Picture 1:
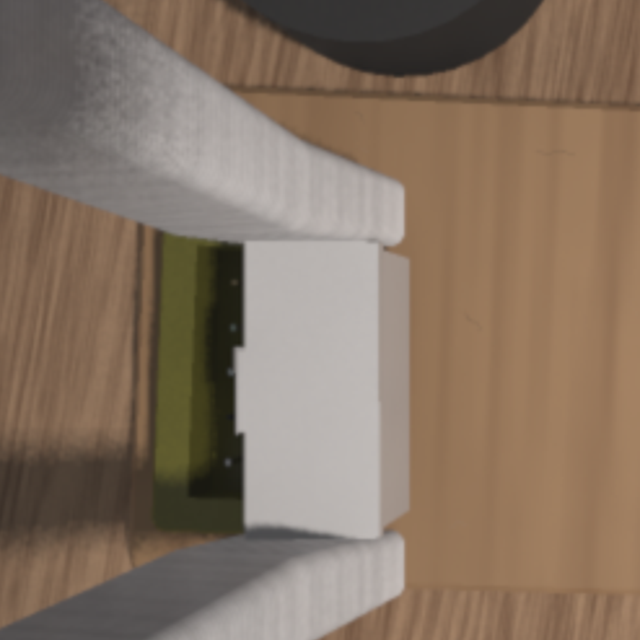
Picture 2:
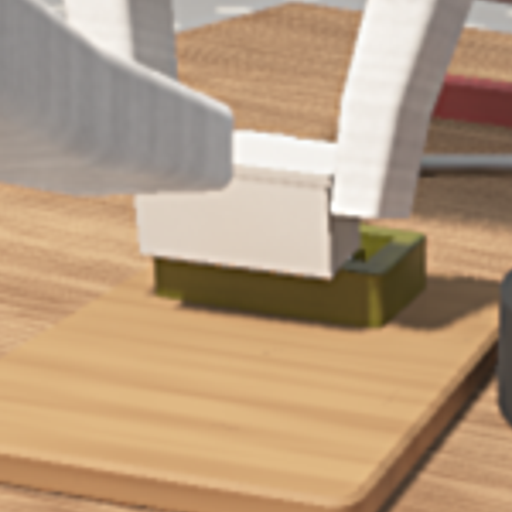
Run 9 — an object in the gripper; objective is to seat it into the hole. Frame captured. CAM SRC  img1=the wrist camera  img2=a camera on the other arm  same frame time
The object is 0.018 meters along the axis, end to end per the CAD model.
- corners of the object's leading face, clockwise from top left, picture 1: (296, 258), (410, 259), (410, 509), (296, 510)
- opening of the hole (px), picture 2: (292, 236)
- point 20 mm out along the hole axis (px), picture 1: (179, 378)
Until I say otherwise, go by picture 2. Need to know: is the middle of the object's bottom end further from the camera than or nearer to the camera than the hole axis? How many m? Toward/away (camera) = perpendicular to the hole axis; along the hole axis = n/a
nearer, 0.0124 m
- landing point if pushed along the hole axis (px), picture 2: (253, 261)
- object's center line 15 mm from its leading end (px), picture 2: (247, 167)
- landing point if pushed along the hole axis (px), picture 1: (357, 384)
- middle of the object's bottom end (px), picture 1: (353, 384)
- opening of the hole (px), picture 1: (249, 373)
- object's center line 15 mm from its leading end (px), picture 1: (320, 389)
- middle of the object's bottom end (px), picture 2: (252, 251)
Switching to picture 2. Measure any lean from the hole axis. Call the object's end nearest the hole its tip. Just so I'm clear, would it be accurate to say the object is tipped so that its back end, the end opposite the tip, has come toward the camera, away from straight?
Yes
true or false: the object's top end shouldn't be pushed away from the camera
false
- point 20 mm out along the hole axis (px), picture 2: (289, 128)
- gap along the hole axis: 0.0018 m
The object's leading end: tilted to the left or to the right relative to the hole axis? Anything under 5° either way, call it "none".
none
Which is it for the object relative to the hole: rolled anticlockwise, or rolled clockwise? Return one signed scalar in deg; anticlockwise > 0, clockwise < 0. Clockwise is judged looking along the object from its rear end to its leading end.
2
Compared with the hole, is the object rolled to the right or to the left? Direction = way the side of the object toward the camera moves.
right
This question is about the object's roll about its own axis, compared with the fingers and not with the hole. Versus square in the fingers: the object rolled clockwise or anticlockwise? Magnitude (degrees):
0°
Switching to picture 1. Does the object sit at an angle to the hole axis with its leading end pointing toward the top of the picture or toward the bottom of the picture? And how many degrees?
0°
